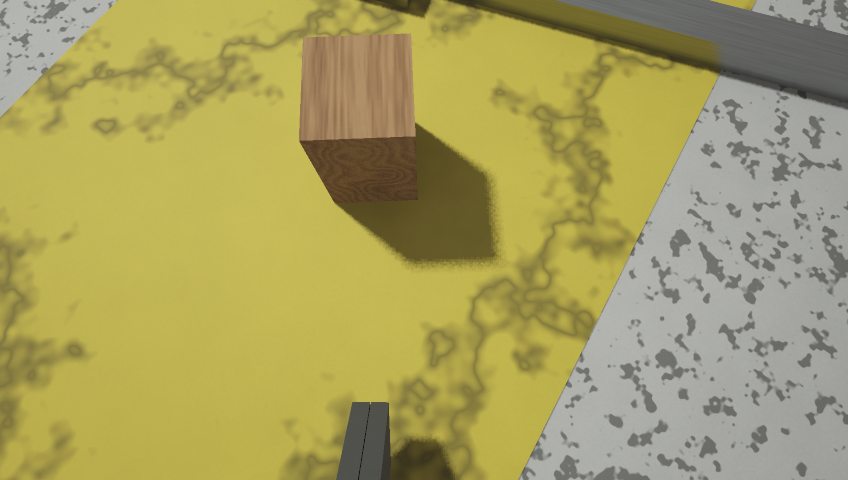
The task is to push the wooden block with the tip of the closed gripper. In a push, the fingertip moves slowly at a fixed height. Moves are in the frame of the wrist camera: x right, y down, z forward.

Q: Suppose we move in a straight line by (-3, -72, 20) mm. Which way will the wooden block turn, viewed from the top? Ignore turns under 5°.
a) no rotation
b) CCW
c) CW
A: a
